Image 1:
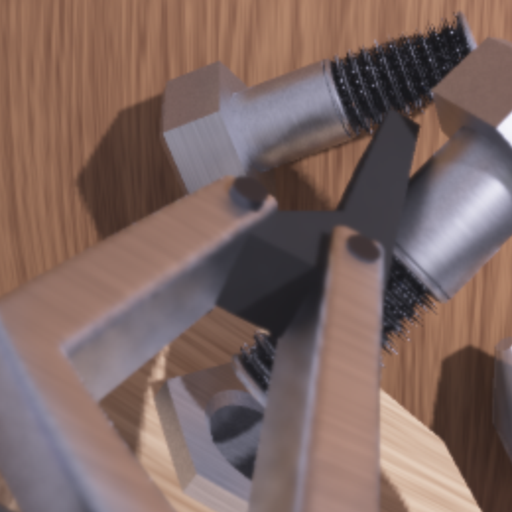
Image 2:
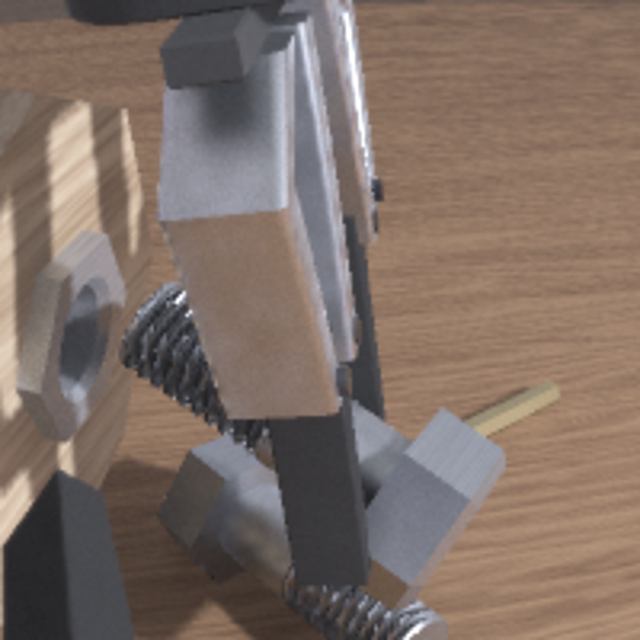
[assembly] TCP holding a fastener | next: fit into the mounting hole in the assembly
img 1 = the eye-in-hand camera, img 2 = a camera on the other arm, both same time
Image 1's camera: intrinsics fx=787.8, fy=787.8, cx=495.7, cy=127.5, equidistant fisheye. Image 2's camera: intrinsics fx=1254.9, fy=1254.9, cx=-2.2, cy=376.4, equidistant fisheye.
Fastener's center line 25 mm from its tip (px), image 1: (373, 295)
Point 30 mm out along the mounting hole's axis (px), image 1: (360, 324)
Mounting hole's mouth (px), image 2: (86, 339)
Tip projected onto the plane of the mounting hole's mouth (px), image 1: (238, 439)
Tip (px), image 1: (270, 398)
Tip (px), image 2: (148, 321)
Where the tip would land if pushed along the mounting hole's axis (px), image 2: (96, 310)
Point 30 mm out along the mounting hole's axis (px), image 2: (233, 371)
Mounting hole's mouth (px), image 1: (266, 441)
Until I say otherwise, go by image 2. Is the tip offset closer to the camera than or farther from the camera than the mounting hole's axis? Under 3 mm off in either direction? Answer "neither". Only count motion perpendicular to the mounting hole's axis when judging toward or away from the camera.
neither
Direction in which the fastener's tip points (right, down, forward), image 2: [-0.75, -0.56, 0.36]
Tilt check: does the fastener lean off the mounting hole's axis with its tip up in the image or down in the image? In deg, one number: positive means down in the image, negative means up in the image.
-22
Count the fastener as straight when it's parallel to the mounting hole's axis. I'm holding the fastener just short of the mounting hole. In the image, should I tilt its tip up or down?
Down
